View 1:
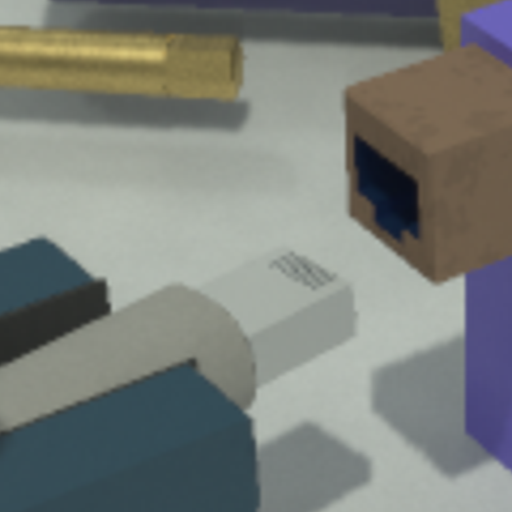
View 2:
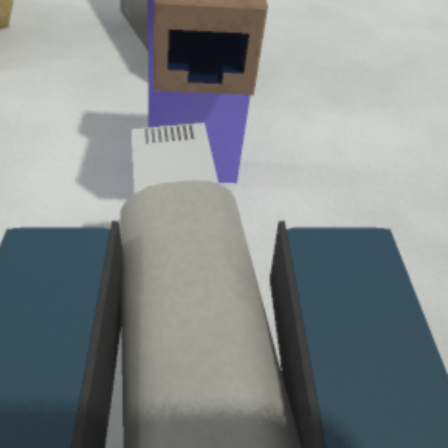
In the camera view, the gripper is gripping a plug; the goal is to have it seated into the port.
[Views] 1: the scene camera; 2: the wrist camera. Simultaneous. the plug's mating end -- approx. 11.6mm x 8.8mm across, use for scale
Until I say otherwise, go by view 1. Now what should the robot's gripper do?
Tilt the plug's back end 5° toward the top of the picture and 6° to the far side, pivoting on its tip. Twist it 3° clockwise, as seen from its back end. Shift the plug 7.7 mm toward the top of the picture and 12.7 mm to the near side. Then slide it straight in.
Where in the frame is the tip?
(321, 289)
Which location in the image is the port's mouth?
(386, 186)
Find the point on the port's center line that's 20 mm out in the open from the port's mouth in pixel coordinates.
(221, 247)
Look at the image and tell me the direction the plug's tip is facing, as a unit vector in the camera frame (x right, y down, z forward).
[0.75, -0.32, 0.57]
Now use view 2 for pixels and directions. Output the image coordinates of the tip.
(168, 140)
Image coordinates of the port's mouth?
(207, 52)
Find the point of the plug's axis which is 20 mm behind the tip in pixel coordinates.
(182, 241)
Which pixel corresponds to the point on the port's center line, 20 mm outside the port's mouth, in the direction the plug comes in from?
(209, 136)
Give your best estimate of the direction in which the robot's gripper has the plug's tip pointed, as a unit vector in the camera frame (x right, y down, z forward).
[-0.14, -0.61, 0.78]
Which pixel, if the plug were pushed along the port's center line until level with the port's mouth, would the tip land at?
(170, 120)
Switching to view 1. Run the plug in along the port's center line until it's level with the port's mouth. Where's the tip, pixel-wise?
(362, 273)
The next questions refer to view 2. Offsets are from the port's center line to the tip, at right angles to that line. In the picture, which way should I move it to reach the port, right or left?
right
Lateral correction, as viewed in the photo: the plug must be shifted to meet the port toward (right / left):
Right
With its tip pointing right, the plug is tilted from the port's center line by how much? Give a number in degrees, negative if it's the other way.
-8
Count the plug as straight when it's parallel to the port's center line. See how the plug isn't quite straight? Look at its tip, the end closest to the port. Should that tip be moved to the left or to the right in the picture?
Right
